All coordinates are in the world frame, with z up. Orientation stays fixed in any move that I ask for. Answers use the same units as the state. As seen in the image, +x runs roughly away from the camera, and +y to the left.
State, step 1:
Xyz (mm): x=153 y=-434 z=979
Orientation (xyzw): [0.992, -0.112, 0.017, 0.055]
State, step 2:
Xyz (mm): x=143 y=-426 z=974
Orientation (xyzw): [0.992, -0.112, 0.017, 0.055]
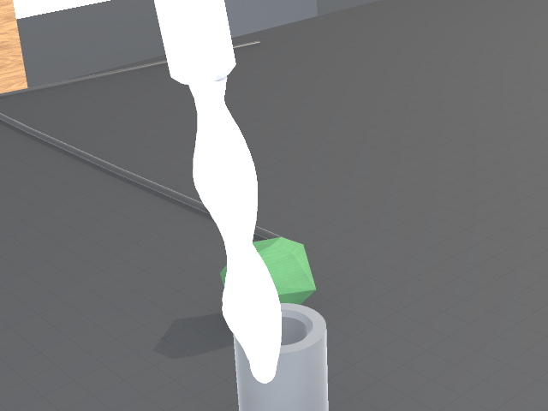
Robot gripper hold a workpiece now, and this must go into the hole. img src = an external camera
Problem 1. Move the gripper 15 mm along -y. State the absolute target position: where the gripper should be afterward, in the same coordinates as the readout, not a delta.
x=143 y=-441 z=974
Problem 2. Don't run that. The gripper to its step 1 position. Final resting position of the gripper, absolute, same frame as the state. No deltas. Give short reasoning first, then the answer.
Now at x=143 y=-426 z=974
Move by x=10 y=-8 z=5
x: 143 + 10 = 153
y: -426 - 8 = -434
z: 974 + 5 = 979
So: x=153 y=-434 z=979
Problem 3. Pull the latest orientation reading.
[0.992, -0.112, 0.017, 0.055]
